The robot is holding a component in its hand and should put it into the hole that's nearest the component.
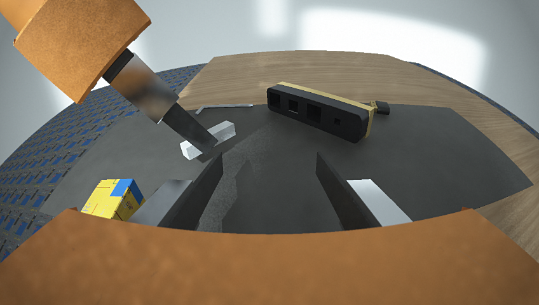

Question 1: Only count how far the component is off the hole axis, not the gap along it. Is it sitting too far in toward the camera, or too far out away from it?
Too far out away from it
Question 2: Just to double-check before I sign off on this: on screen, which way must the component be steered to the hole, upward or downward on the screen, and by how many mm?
Downward, 6 mm
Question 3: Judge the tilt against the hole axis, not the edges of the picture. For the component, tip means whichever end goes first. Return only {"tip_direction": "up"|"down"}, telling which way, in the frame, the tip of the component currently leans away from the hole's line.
{"tip_direction": "up"}
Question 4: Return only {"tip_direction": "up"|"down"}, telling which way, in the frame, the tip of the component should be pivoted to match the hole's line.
{"tip_direction": "down"}
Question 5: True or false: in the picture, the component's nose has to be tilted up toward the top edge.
False
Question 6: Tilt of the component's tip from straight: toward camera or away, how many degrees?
Away, 3.5°
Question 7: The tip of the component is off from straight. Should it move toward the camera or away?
toward
